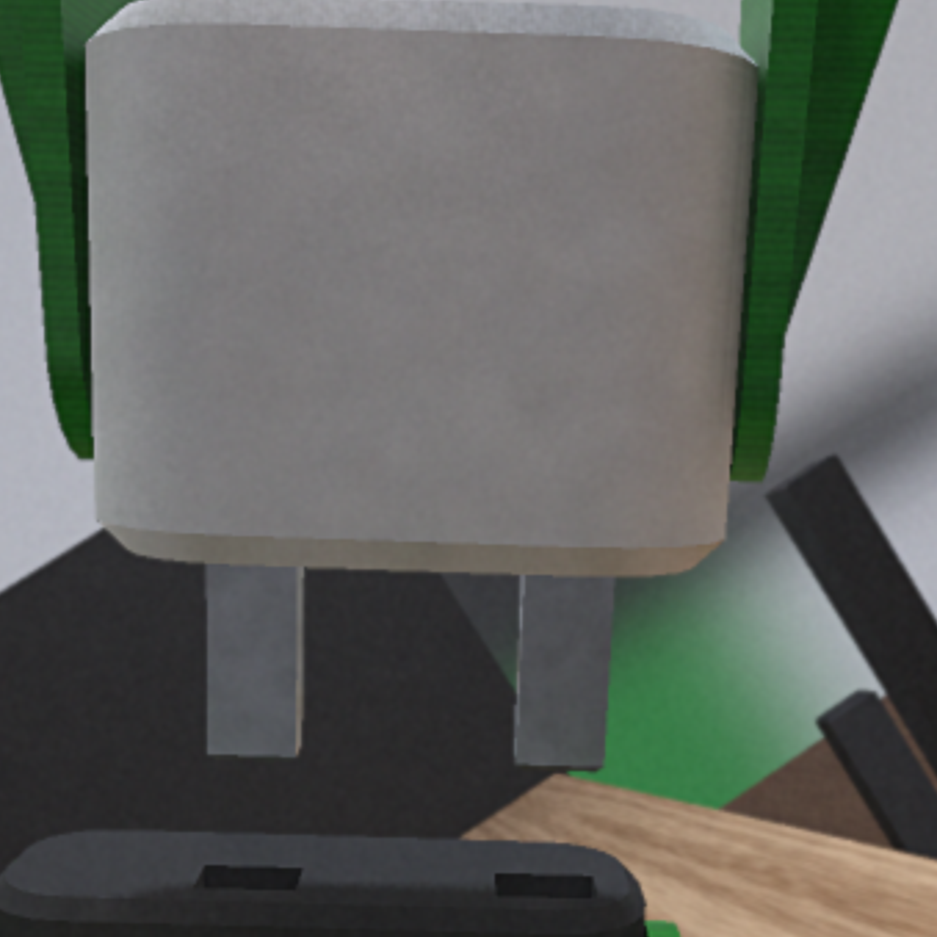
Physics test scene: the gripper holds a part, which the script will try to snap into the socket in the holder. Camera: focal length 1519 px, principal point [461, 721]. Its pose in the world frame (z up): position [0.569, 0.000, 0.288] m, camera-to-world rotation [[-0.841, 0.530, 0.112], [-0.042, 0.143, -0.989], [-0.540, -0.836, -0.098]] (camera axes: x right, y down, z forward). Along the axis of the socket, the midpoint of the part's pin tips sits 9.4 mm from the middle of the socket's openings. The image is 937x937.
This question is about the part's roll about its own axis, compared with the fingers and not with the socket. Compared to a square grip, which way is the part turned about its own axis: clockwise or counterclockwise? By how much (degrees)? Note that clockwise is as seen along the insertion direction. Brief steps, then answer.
Across its tip, its midline runs from [211, 754] to [601, 767]
Square in the fingers, that would run from [214, 750] to [602, 770]
So it's rolled about 4° counterclockwise
=> 4° counterclockwise
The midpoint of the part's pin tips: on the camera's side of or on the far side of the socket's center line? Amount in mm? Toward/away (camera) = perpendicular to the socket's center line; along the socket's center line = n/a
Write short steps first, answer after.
Tip at [406, 760], socket at [397, 881]
Gap along the axis ≈ 9.4 mm
Pushed straight in, it lands at [404, 882]
Its miss has a component of 1.0 px towards the camera
Scale that way ≈ 4.46 px/mm
Offset = 1.0 / 4.46 = 0.2 mm
=> 0.2 mm to the camera's side
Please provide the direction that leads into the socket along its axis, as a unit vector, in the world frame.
[0.56, -0.08, -0.82]
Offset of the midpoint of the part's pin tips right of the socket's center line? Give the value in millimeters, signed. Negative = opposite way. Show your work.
Tip at [406, 760], socket at [397, 881]
Gap along the axis ≈ 9.4 mm
Pushed straight in, it lands at [404, 882]
Its miss has a component of 6.9 px right
Scale that way ≈ 13.5 px/mm
Offset = 6.9 / 13.5 = 0.5 mm
=> 0.5
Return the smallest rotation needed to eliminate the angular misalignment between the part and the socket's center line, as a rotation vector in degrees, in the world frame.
[0, 0, 0]
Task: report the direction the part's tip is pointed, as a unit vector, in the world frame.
[0.57, -0.08, -0.82]
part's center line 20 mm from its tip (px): [413, 482]
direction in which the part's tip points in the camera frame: [-0.03, 0.97, 0.23]
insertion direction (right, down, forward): [-0.03, 0.97, 0.23]
